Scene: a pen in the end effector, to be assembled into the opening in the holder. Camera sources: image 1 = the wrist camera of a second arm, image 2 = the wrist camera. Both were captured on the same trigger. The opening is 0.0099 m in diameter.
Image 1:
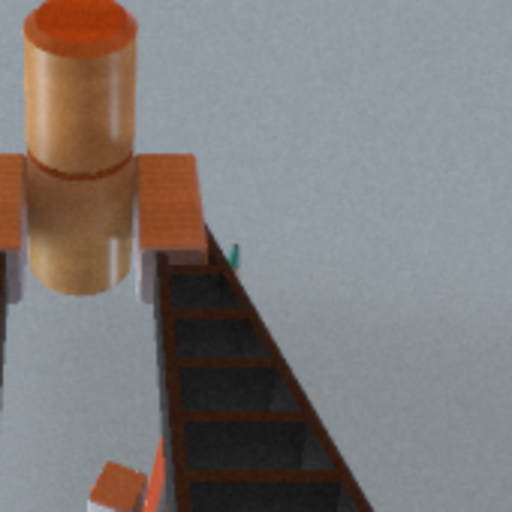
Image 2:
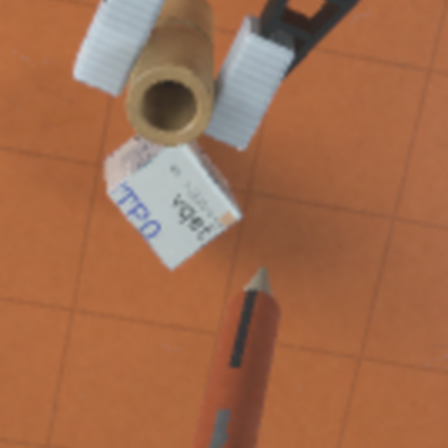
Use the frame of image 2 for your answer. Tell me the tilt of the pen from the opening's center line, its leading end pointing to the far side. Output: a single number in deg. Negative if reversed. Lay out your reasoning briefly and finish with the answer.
Leading end at [263, 269]
50 mm back along its center line: [229, 421]
If it were straight, that would be at [271, 439]
The difference has a component of 15.5 px to the near side
At about 5.43 px/mm, that's 15.5 / 5.43 = 2.9 mm
Its back end leans asin(2.9 / 50) = 3° that way, so its leading end points to the far side
=> 3
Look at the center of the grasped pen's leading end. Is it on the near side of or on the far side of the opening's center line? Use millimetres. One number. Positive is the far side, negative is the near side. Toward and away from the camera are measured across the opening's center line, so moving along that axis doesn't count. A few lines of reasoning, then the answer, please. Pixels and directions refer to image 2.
Image 2: leading end at [263, 269], opening at [169, 107]
Image 1: leading end at [236, 245], opening at [80, 261]
Let g be the gap along the axis, d the offset away from image 2's camera, and s the offset to the right in image 2
s ≈ 17.2 mm
In image 2 it looks 27.0 mm out along the axis: 0.4 g + 0.91 d - 0.08 s = 27.0
In image 1 it looks -2.5 mm out along the axis: 0.73 g - 0.62 d + 0.28 s = -2.5
Solving: g = 12.0 mm, d = 25.9 mm
=> 25.9
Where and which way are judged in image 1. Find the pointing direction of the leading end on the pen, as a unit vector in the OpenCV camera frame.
[0.14, -0.86, -0.50]
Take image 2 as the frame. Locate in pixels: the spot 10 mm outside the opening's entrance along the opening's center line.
[167, 131]
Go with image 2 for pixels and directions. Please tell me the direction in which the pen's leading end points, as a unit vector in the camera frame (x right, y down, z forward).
[0.14, -0.47, 0.87]
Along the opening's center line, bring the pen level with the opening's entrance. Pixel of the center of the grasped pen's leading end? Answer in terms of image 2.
[262, 236]
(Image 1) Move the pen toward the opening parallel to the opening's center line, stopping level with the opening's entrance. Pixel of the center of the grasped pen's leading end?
[240, 191]
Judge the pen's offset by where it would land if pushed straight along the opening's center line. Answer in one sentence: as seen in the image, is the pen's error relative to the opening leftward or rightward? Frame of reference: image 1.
Its error is rightward.
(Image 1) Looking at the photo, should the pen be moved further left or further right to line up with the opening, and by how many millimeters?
Further left, 24.7 mm
